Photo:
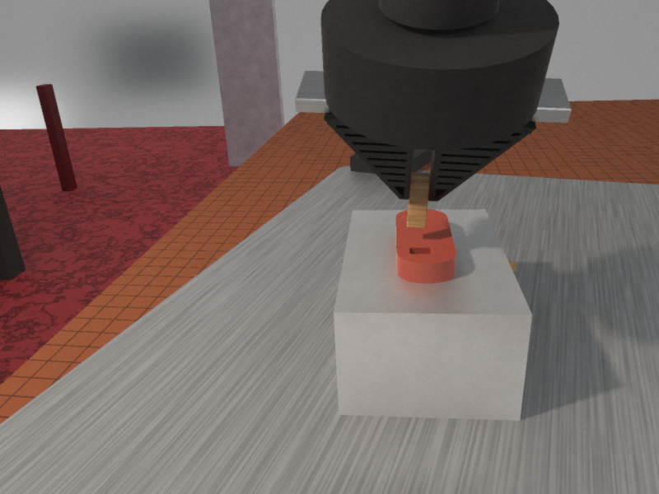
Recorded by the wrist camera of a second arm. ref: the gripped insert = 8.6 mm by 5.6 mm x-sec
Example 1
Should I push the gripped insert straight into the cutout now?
No. Swing the gripped insert's top 4° left, pivoting on its leading end. Twist it 2° counterclockwise, as seen from its top. Move the gripped insert 2.3 mm right and 10.7 mm towards the camera. Then push it straight in.
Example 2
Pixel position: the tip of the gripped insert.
(416, 225)
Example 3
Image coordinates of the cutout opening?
(420, 250)
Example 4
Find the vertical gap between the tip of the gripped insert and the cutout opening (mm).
8.0
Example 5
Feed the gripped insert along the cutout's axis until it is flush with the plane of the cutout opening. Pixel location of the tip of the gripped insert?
(416, 240)
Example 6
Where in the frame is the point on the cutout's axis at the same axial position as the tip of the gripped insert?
(421, 234)
